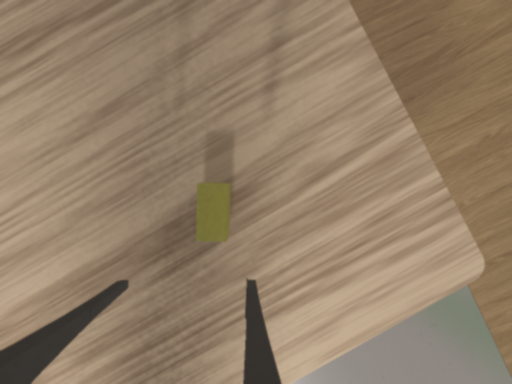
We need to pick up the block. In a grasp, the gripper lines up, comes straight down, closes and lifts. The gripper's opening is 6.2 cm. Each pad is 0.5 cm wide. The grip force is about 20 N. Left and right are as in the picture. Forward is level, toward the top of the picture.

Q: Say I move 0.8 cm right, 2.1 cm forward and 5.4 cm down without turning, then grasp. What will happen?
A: It's held firmly, and lifts cleanly.
